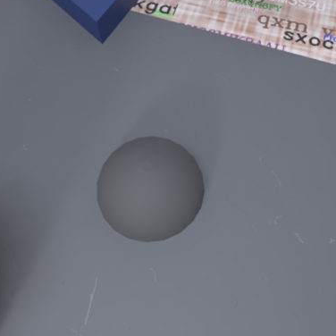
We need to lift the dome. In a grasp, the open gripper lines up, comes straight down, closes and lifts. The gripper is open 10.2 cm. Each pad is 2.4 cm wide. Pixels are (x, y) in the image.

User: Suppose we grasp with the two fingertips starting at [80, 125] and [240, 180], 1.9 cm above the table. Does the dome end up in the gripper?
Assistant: No.
